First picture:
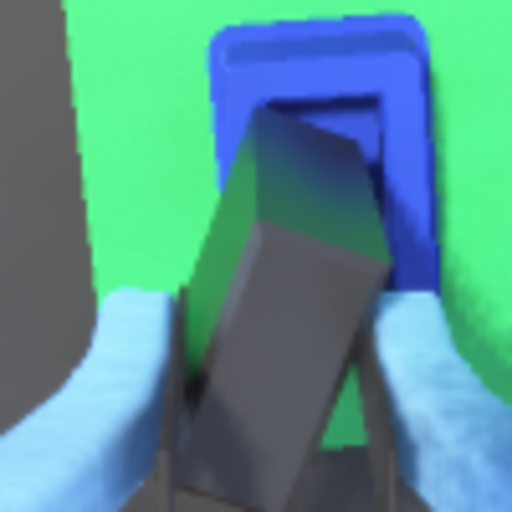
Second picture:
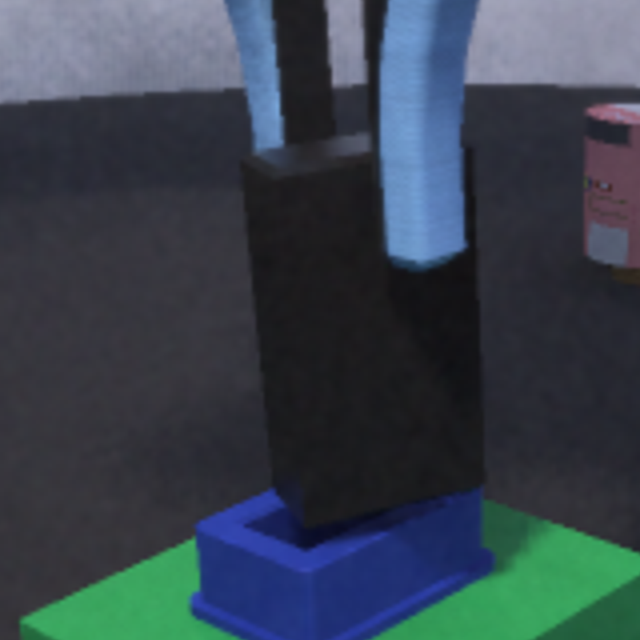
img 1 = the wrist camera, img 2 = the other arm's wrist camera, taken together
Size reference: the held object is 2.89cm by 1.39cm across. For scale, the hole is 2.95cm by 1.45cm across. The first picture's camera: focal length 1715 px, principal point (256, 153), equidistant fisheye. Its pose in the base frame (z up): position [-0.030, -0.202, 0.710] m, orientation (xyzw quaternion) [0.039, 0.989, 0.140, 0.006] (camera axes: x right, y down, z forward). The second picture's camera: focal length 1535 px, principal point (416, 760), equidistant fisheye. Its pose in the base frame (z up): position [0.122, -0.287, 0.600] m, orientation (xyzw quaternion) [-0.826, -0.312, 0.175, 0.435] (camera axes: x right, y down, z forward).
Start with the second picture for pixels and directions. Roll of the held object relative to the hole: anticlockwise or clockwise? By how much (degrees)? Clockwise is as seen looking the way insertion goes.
Clockwise, 24°
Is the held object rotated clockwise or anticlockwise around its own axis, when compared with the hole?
Clockwise
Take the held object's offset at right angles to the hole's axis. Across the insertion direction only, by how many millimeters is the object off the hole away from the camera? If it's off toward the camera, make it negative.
-5.8 mm
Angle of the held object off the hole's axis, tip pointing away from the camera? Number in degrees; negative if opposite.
1
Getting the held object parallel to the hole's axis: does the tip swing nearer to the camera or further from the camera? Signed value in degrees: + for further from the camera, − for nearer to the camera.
-1
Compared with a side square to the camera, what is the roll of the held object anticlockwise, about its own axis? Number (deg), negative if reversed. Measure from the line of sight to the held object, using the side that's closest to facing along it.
21
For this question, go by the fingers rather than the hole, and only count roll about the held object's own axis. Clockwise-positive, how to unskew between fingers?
-20°
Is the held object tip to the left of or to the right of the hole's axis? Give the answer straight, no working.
Right
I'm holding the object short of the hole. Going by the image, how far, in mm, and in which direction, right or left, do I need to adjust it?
5.9 mm, left
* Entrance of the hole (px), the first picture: (331, 211)
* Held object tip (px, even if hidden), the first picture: (266, 225)
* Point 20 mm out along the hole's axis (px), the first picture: (338, 264)
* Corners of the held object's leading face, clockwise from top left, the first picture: (259, 114), (346, 144), (273, 333), (189, 304)
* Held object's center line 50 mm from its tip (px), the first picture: (271, 365)
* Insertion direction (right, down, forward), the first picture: [0.00, -0.28, 0.96]
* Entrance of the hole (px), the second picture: (341, 502)
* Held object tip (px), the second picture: (379, 494)
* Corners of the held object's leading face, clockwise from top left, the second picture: (284, 499), (443, 462), (475, 490), (310, 529)
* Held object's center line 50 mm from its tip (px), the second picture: (357, 172)
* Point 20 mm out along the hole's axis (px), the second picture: (336, 382)
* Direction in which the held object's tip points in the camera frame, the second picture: [0.05, 0.81, 0.58]
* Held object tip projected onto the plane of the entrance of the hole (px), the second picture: (380, 517)
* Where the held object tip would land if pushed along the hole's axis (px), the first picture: (266, 216)
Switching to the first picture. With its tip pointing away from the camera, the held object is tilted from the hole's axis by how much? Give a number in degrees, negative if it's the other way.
2
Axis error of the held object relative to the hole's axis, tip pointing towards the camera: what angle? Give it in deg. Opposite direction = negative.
-2
